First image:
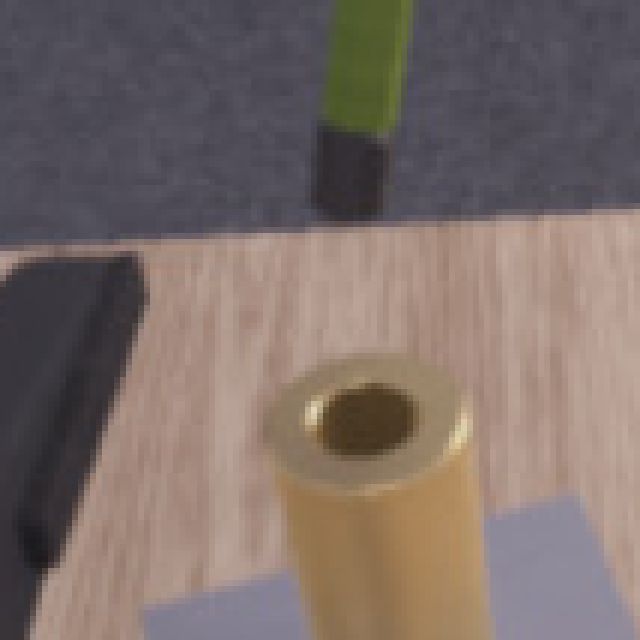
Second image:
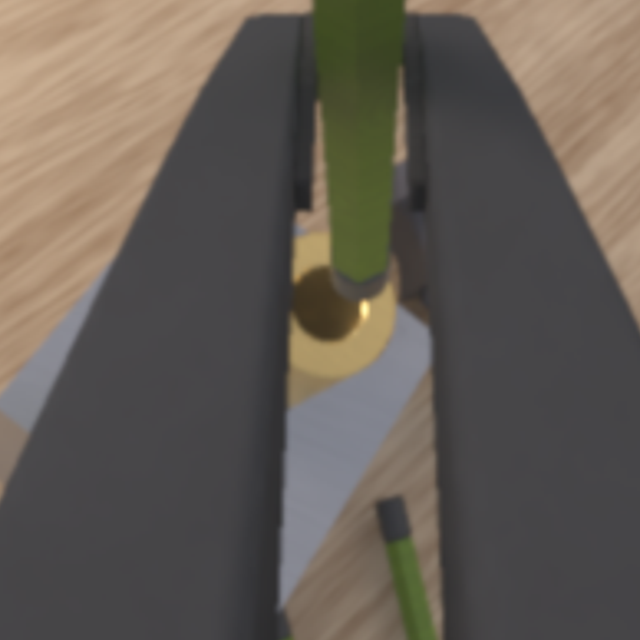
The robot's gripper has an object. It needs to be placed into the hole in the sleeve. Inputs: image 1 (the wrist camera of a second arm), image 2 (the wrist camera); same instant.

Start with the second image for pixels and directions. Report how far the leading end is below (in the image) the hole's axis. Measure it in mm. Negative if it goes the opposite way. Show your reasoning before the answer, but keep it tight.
Leading end at [360, 274], hole at [328, 302]
Gap along the axis ≈ 30.8 mm
Pushed straight in, it lands at [302, 316]
Its miss has a component of 15.7 px toward the bottom of the picture
Scale that way ≈ 5.39 px/mm
Offset = 15.7 / 5.39 = 2.9 mm
Answer: 2.9
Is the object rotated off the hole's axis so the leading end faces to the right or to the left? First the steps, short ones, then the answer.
Leading end at [360, 274]
50 mm back along its center line: [360, 168]
If it were straight, that would be at [495, 175]
The difference has a component of 126.9 px to the left
At about 7.39 px/mm, that's 126.9 / 7.39 = 17.2 mm
Its rear end leans asin(17.2 / 50) = 20° that way, so its leading end points to the right
Answer: Right
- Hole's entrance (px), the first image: [365, 417]
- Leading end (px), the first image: [345, 213]
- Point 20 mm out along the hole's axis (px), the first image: [346, 307]
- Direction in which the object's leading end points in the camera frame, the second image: [0.00, 0.43, 0.90]
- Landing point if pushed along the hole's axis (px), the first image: [374, 388]
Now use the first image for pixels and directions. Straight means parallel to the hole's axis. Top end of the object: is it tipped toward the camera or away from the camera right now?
away
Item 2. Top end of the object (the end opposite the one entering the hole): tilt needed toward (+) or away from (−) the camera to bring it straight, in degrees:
13°
